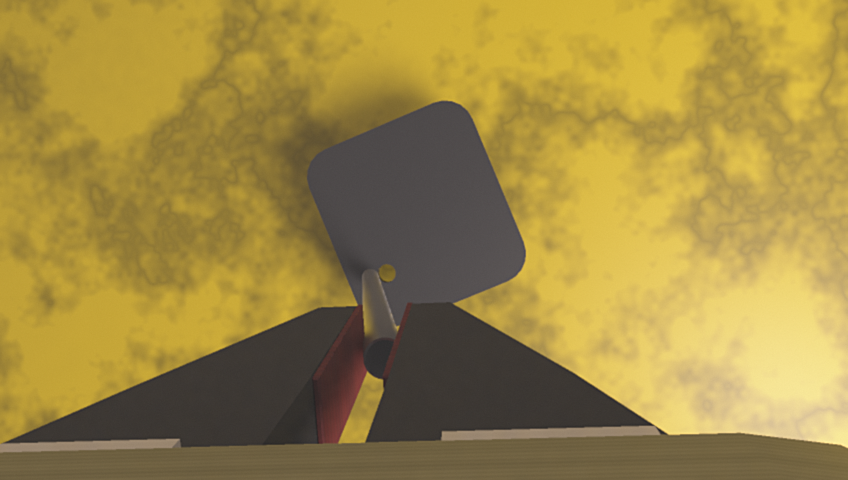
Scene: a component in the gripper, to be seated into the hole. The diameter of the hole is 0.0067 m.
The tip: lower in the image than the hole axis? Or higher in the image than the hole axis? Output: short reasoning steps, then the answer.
Tip at (370, 276), hole at (386, 273)
Gap along the axis ≈ 0.6 mm
Pushed straight in, it lands at (370, 276)
Its miss has a component of 3.5 px toward the bottom of the picture
Scale that way ≈ 2.75 px/mm
Offset = 3.5 / 2.75 = 1.3 mm
=> lower
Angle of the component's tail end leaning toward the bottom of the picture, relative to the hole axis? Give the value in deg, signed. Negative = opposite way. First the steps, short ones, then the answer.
Tip at (370, 276)
50 mm back along its center line: (372, 289)
If it were straight, that would be at (345, 289)
The difference has a component of 0.3 px toward the top of the picture
At about 3.43 px/mm, that's 0.3 / 3.43 = 0.1 mm
Its tail end leans asin(0.1 / 50) = 0° that way
=> 0
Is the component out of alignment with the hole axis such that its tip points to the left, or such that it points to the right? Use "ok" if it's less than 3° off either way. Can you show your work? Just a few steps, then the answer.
Tip at (370, 276)
50 mm back along its center line: (372, 289)
If it were straight, that would be at (345, 289)
The difference has a component of 26.5 px to the right
At about 3.41 px/mm, that's 26.5 / 3.41 = 7.8 mm
Its tail end leans asin(7.8 / 50) = 9° that way, so its tip points to the left
=> left
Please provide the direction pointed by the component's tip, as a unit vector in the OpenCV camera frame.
[-0.09, -0.02, 1.00]
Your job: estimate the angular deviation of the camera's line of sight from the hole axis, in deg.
8°
